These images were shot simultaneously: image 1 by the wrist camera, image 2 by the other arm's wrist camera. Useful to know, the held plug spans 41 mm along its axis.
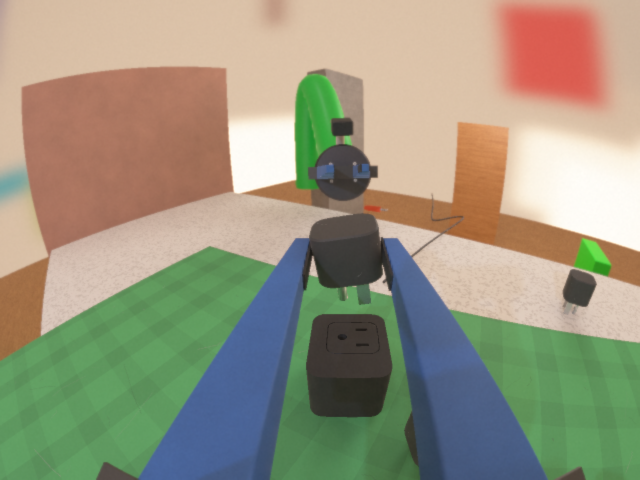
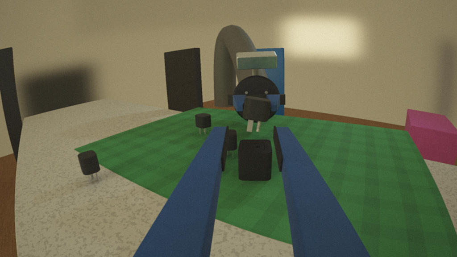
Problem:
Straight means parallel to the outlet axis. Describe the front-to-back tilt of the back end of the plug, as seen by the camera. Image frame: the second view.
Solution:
Leaning away from the camera
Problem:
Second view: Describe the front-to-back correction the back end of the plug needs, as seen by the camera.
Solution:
Leaning toward the camera
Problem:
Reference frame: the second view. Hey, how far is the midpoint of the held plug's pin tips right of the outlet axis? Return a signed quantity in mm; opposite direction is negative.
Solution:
0
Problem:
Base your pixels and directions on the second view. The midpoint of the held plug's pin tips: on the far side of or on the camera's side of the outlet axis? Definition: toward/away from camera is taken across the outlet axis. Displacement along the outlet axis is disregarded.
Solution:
Camera's side
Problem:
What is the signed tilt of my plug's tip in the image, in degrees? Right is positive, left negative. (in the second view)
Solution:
-9.0°
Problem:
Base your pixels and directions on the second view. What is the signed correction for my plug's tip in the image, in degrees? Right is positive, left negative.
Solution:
9.0°
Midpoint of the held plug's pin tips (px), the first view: (354, 297)
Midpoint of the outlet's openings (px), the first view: (352, 337)
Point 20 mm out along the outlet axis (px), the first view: (354, 309)
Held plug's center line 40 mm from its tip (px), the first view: (343, 227)
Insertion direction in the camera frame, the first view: [0.03, 0.92, 0.38]
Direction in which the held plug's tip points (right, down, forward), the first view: [0.19, 0.90, 0.40]
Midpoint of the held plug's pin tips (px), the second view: (253, 131)
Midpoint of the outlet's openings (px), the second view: (253, 146)
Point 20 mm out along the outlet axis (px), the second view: (253, 132)
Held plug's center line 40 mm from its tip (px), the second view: (258, 99)
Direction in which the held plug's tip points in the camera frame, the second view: [-0.12, 0.96, 0.27]
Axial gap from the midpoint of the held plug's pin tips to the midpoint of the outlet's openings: 24 mm
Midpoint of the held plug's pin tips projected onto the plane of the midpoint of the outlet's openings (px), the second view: (253, 148)
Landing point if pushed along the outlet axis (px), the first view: (352, 330)
